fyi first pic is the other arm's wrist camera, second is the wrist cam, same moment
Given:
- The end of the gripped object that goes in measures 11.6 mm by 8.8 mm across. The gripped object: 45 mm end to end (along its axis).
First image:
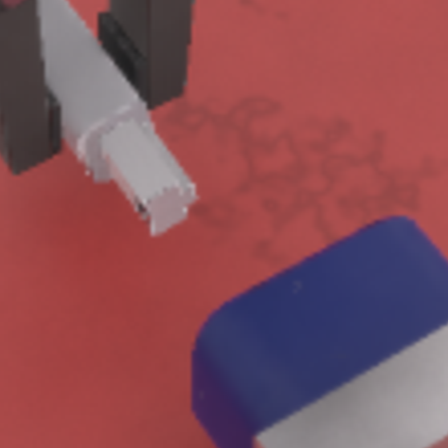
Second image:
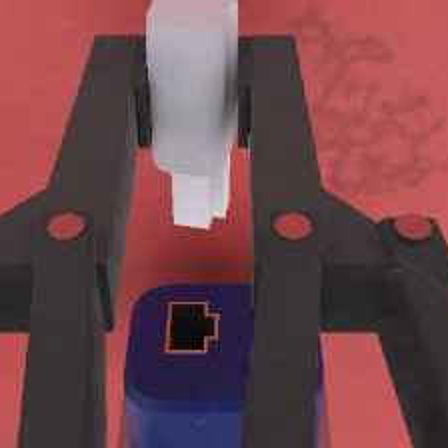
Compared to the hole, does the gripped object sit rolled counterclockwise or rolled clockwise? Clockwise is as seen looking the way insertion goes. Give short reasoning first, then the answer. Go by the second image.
Across its leading end, its midline runs from [175, 202] to [221, 209]
Matched to the hole, that would run from [174, 205] to [221, 206]
So it's rolled about 10° clockwise
Answer: Clockwise

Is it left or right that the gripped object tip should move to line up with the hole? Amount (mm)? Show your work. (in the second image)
Leading end at [198, 205], hole at [187, 326]
Gap along the axis ≈ 30.1 mm
Pushed straight in, it lands at [201, 315]
Its miss has a component of 15.0 px right
Scale that way ≈ 4.87 px/mm
Offset = 15.0 / 4.87 = 3.1 mm
Answer: Left, 3.1 mm

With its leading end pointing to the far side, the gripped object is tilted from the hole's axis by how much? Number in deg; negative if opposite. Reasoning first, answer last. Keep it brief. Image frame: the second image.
Leading end at [198, 205]
30 mm back along its center line: [194, 76]
If it were straight, that would be at [193, 72]
The difference has a component of 3.6 px to the near side
At about 3.25 px/mm, that's 3.6 / 3.25 = 1.1 mm
Its rear end leans asin(1.1 / 30) = 2° that way, so its leading end points to the far side
Answer: 2

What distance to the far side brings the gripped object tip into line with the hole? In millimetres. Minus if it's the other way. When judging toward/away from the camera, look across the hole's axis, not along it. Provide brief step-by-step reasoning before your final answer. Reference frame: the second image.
The second image: leading end at [198, 205], hole at [187, 326]
The first image: leading end at [166, 210], hole at [255, 347]
Let g be the gap along the axis, d the offset away from the second image's camera, and s the offset to the right in the second image
s ≈ 3.1 mm
In the second image it looks 21.9 mm out along the axis: 0.66 g + 0.75 d - 0.01 s = 21.9
In the first image it looks 26.0 mm out along the axis: 0.92 g - 0.37 d - 0.16 s = 26.0
Solving: g = 30.0 mm, d = 2.9 mm
Answer: -2.9
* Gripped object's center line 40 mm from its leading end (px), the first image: [49, 46]
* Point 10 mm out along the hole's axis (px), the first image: [219, 298]
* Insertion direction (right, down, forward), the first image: [0.53, 0.70, -0.48]
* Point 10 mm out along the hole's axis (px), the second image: [185, 292]
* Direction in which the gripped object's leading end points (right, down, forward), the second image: [-0.01, 0.80, 0.60]
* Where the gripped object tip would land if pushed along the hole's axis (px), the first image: [270, 348]
